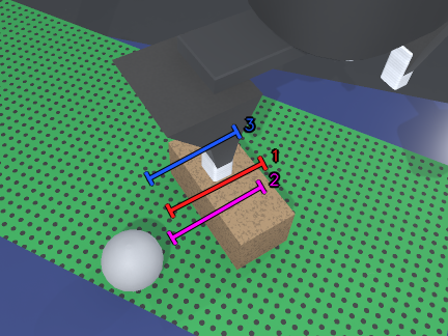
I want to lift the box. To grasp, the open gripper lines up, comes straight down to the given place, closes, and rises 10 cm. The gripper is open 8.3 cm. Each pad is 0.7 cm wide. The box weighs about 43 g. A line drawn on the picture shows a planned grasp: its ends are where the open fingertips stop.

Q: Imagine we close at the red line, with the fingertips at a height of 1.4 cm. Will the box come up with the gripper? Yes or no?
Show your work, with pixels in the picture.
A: Open fingertips: [170, 210] and [262, 163]
Way in: clear.
The fingers overlap it by 2.6 cm from their tips.
Width at the pads: 4.3 cm
Once gripped, the pads press on it head-on.
Weight: about 43 g
Center of mass: [227, 191], 1.1 cm horizontally from the middle of where it's gripped
The pads can hold that.
Answer: Yes
